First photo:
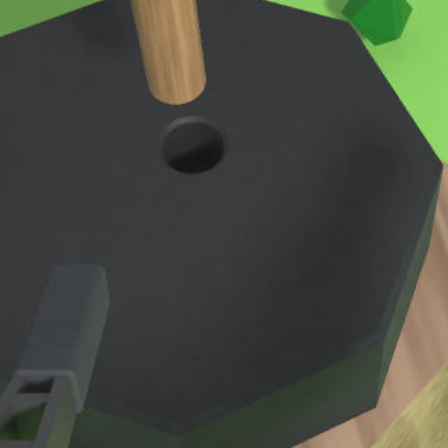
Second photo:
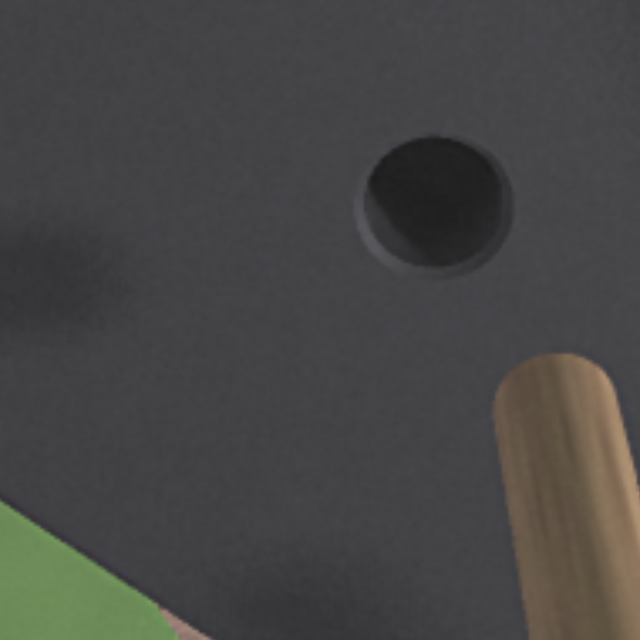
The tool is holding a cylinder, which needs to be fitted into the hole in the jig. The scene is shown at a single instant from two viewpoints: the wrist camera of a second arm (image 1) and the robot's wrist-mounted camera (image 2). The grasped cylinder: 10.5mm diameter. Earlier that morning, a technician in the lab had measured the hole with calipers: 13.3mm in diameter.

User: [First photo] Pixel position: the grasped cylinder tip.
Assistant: (176, 80)

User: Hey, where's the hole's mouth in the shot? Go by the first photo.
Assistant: (193, 145)

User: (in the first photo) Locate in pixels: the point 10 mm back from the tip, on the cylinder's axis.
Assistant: (170, 45)

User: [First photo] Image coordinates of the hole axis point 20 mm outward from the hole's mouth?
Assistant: (183, 86)

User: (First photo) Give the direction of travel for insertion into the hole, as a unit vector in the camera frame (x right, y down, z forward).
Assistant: [-0.02, 0.46, 0.89]

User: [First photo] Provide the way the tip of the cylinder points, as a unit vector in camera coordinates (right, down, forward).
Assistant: [-0.03, 0.45, 0.89]

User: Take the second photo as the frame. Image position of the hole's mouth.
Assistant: (434, 207)

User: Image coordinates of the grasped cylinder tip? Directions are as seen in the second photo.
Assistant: (554, 408)

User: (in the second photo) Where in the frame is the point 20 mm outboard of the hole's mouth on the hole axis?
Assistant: (445, 305)

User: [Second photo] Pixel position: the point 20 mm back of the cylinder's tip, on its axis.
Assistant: (580, 535)

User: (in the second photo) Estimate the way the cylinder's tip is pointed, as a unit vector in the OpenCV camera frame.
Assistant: [-0.13, -0.62, 0.78]

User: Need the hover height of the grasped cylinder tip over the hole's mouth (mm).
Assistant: 33.2 mm

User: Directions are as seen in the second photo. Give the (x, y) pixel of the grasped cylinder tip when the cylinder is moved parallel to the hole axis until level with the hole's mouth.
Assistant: (525, 235)

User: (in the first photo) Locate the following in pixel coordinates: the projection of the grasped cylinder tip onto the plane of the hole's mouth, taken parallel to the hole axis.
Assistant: (194, 181)

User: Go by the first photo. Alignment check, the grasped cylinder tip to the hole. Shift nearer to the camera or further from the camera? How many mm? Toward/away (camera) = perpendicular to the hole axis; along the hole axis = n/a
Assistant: Further, 9.1 mm

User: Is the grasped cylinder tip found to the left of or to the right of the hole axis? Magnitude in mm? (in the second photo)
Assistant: Right, 8.2 mm

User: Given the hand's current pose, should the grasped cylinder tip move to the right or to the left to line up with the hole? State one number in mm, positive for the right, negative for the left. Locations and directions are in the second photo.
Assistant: -8.2
